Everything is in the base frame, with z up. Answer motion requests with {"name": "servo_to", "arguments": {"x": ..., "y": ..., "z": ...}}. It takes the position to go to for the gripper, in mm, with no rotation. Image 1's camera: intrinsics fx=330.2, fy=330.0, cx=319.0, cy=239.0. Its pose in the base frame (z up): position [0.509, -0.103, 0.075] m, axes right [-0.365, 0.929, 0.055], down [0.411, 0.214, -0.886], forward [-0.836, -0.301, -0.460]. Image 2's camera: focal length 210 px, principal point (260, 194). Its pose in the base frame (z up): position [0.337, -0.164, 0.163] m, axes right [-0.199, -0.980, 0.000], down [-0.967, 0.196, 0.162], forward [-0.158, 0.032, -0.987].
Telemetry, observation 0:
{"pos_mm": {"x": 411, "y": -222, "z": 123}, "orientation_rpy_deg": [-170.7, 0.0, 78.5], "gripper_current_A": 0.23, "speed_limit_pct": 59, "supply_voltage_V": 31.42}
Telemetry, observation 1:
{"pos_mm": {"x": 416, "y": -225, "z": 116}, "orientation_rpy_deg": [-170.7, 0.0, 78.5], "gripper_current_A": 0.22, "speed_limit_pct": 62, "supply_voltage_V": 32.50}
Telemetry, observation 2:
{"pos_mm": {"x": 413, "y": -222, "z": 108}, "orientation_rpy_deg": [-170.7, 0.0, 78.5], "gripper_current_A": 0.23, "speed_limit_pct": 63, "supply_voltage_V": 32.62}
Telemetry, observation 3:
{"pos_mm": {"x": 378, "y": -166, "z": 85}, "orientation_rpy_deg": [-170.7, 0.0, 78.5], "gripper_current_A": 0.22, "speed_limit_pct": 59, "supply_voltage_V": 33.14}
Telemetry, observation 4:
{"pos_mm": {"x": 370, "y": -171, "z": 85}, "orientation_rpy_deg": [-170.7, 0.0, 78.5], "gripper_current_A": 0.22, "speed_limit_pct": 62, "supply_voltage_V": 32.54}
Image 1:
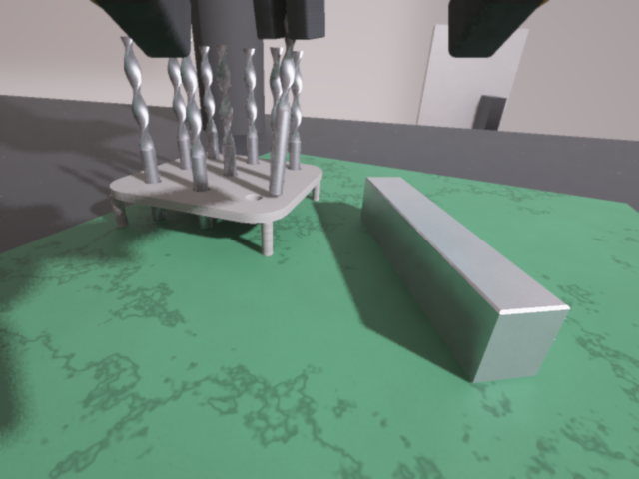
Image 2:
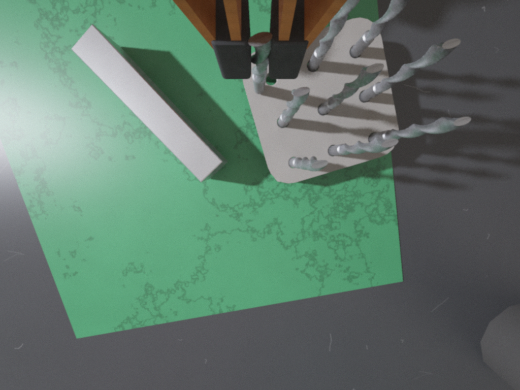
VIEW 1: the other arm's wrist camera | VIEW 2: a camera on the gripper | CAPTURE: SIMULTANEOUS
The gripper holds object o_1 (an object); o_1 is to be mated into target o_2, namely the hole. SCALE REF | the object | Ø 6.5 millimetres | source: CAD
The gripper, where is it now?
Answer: {"x": 370, "y": -171, "z": 85}
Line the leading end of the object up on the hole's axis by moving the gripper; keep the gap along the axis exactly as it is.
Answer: {"name": "servo_to", "arguments": {"x": 375, "y": -180, "z": 85}}
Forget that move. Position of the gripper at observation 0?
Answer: {"x": 411, "y": -222, "z": 123}
